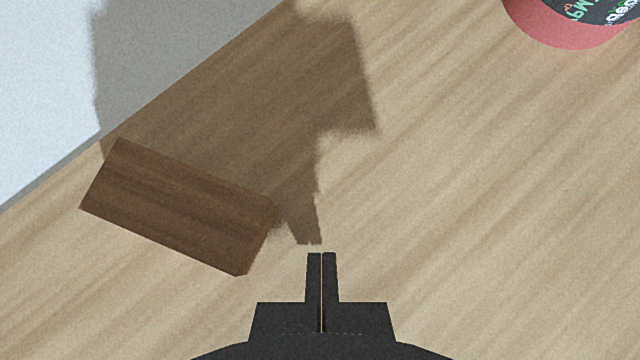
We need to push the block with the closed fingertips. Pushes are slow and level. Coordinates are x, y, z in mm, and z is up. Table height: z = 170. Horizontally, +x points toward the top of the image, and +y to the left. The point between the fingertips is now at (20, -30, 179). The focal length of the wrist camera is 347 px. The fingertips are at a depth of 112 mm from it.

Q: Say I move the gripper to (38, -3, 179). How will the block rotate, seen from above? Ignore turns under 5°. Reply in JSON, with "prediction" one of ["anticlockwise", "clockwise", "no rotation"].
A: {"prediction": "anticlockwise"}
